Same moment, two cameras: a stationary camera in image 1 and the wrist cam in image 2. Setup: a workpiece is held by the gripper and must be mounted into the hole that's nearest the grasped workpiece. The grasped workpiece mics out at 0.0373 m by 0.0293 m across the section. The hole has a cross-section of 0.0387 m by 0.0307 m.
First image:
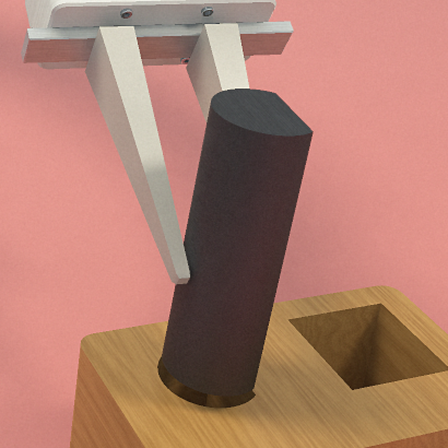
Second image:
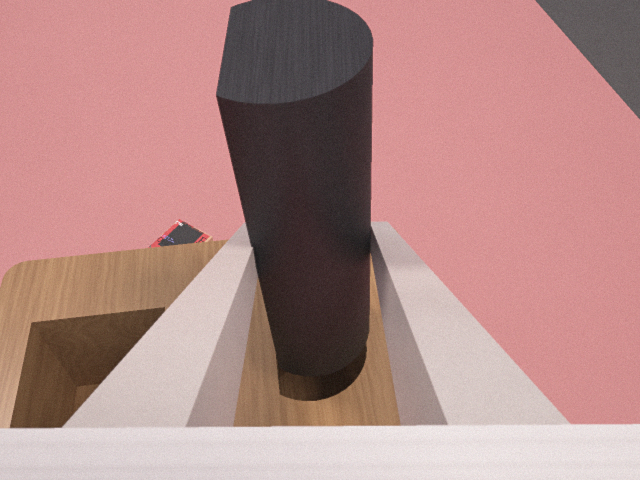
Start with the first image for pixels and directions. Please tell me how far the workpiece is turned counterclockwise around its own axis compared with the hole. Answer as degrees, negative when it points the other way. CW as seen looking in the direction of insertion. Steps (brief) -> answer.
Across its bottom, its midline runs from [174, 365] to [247, 362]
Matched to the hole, that would run from [176, 368] to [245, 359]
So it's rolled about 7° clockwise
Answer: -7
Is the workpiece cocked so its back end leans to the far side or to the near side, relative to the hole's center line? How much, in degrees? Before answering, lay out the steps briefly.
Bottom at [211, 363]
50 mm back along its center line: [236, 247]
If it were straight, that would be at [229, 248]
The difference has a component of 2.0 px to the far side
At about 1.45 px/mm, that's 2.0 / 1.45 = 1.4 mm
Its back end leans asin(1.4 / 50) = 2° that way, so its bottom points to the near side
Answer: far side, 2°
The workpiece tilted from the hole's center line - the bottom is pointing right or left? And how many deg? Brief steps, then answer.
Bottom at [211, 363]
50 mm back along its center line: [236, 247]
If it were straight, that would be at [229, 248]
The difference has a component of 6.3 px right
At about 2.87 px/mm, that's 6.3 / 2.87 = 2.2 mm
Its back end leans asin(2.2 / 50) = 3° that way, so its bottom points left
Answer: left, 3°
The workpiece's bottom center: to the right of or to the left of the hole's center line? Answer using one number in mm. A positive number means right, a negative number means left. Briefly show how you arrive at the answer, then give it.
Bottom at [211, 363], hole at [208, 374]
Gap along the axis ≈ 7.8 mm
Pushed straight in, it lands at [208, 380]
Its miss has a component of 1.2 px right
Scale that way ≈ 2.71 px/mm
Offset = 1.2 / 2.71 = 0.4 mm
Answer: +0.4
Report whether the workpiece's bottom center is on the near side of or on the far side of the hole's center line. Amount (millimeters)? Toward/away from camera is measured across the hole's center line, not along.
near side, 4.0 mm
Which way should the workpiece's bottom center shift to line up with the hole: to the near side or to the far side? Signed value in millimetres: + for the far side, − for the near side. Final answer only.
+4.0
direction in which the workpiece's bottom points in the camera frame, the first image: [-0.12, 0.92, 0.37]
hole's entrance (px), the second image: [309, 346]
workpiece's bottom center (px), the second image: [312, 324]
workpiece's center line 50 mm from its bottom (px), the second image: [300, 225]
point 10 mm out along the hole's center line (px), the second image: [308, 331]
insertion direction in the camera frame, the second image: [0.01, 0.64, 0.77]
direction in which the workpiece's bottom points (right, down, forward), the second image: [0.06, 0.64, 0.77]
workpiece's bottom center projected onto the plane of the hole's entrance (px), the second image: [313, 337]
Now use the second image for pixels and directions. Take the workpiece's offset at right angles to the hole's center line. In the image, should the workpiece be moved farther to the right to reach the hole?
No
